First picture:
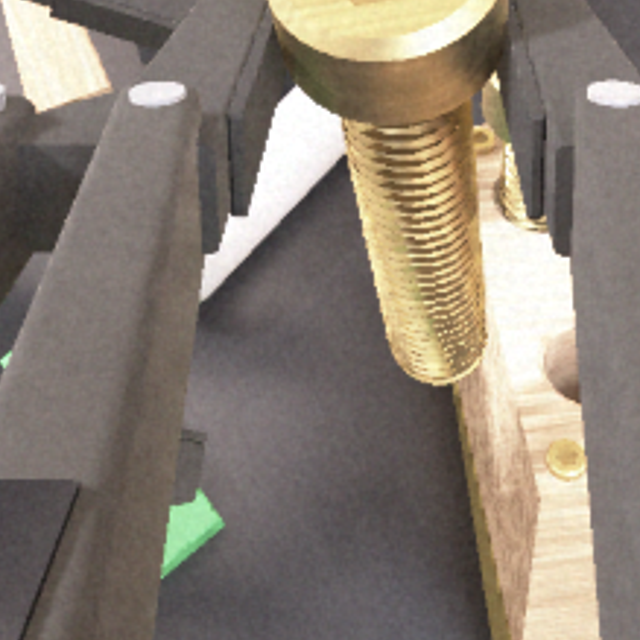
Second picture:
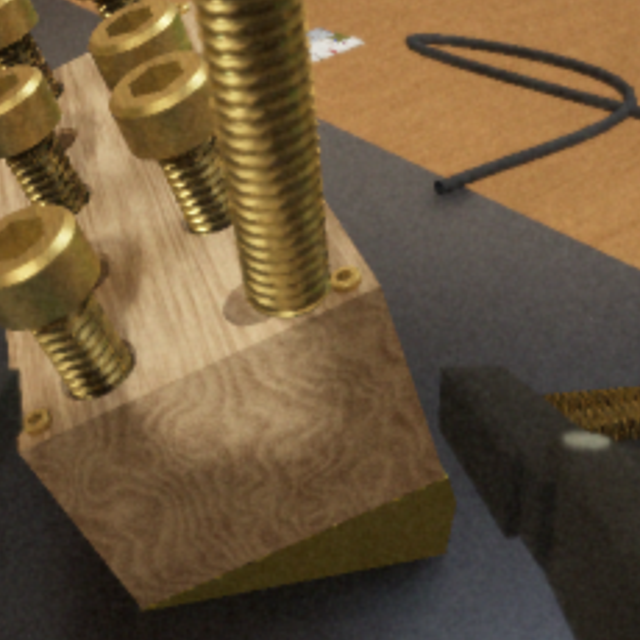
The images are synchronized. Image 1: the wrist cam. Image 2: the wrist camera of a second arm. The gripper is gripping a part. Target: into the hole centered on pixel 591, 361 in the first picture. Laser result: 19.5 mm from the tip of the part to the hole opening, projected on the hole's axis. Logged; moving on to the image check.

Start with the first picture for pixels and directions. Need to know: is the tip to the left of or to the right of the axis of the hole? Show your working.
Tip at (438, 339), hole at (591, 361)
Gap along the axis ≈ 19.5 mm
Pushed straight in, it lands at (437, 407)
Its miss has a component of 149.1 px to the left
Scale that way ≈ 5.92 px/mm
Offset = 149.1 / 5.92 = 25.2 mm
Answer: left

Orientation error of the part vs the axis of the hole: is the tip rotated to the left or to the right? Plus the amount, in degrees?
3 deg right

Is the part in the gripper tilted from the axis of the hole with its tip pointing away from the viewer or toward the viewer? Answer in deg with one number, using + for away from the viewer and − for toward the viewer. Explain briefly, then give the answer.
Tip at (438, 339)
50 mm back along its center line: (415, 179)
If it were straight, that would be at (443, 117)
The difference has a component of 59.2 px toward the viewer
At about 5.58 px/mm, that's 59.2 / 5.58 = 10.6 mm
Its back end leans asin(10.6 / 50) = 12° that way, so its tip points away from the viewer
Answer: +12

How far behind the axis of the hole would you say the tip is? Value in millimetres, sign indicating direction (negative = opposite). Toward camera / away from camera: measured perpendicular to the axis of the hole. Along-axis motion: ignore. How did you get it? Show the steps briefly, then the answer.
The first picture: tip at (438, 339), hole at (591, 361)
The second picture: tip at (287, 290), hole at (255, 295)
Let g be the gap along the axis, d the offset away from the first picture's camera, and s the offset to the right in the first picture
s ≈ -25.2 mm
In the first picture it looks -1.7 mm out along the axis: 0.57 g + 0.81 d + 0.08 s = -1.7
In the second picture it looks 5.7 mm across the axis (right is positive): -0.96 d + 0.28 s = 5.7
Solving: g = 19.4 mm, d = -13.3 mm
Answer: -13.3

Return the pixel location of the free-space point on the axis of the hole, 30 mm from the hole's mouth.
(608, 250)

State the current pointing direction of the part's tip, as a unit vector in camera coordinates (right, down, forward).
[0.13, 0.62, 0.78]

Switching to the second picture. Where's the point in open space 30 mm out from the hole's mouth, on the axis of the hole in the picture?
(205, 185)

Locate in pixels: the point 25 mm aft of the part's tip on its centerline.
(273, 176)

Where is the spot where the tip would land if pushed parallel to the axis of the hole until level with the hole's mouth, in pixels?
(318, 363)
